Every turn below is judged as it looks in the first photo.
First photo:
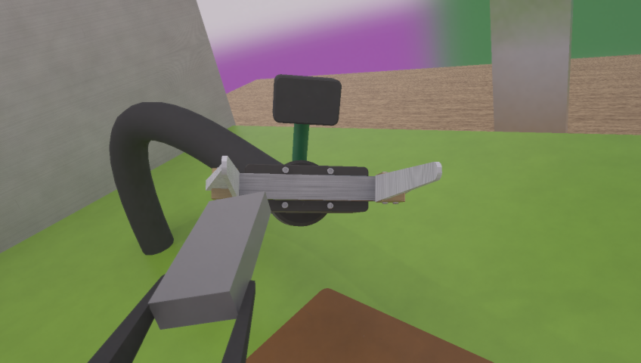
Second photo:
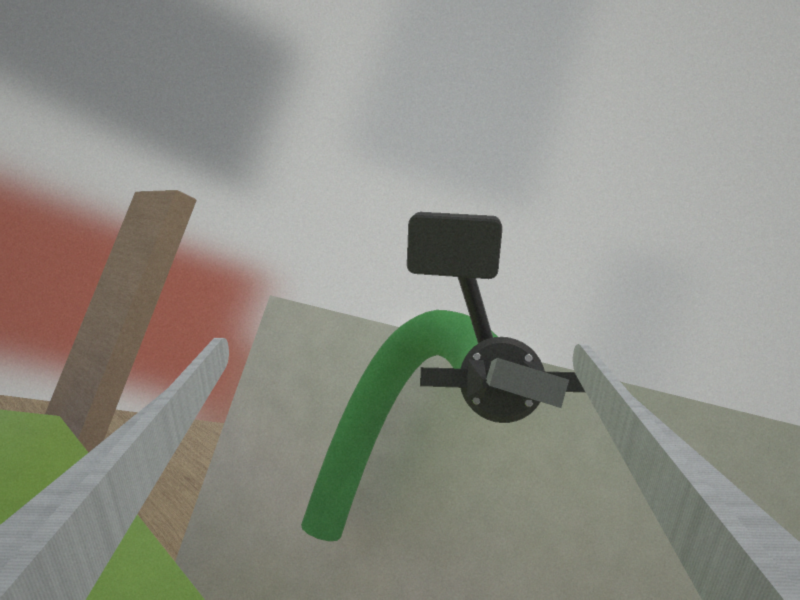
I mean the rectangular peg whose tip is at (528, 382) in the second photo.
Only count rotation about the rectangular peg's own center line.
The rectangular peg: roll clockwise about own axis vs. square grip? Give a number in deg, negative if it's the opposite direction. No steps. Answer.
-16
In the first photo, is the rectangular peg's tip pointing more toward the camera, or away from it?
Away
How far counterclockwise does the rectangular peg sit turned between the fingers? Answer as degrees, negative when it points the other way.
16
